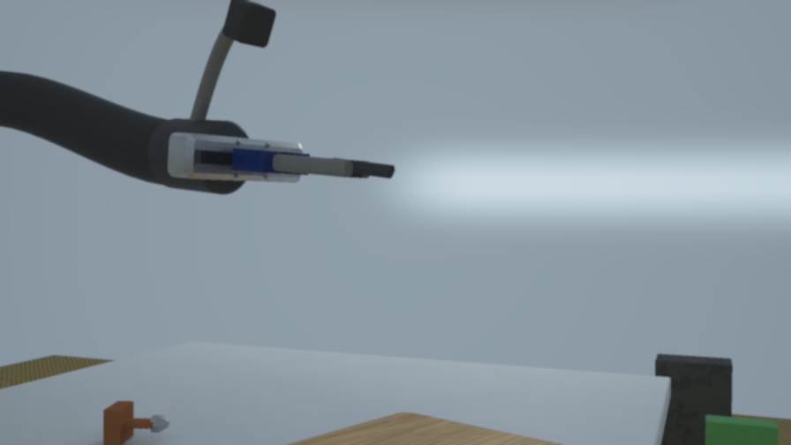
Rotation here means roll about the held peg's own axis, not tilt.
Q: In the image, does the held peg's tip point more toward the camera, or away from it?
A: Toward
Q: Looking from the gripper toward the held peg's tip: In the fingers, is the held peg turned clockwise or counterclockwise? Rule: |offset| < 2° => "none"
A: Counterclockwise
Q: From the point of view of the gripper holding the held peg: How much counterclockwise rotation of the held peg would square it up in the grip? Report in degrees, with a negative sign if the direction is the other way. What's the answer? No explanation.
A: -29
